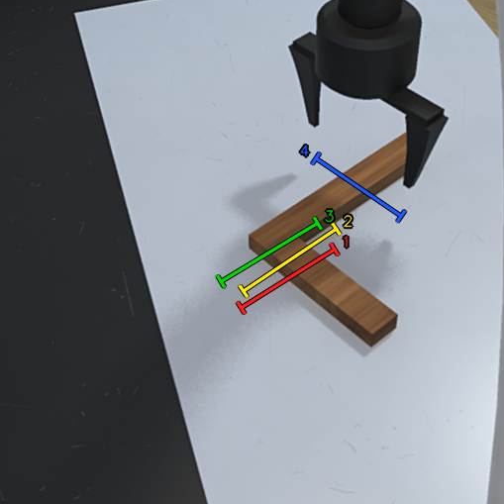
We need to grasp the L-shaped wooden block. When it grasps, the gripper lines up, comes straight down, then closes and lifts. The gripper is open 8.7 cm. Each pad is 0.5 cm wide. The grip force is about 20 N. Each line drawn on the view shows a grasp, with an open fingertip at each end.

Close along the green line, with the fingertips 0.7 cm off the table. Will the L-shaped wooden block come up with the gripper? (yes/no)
no
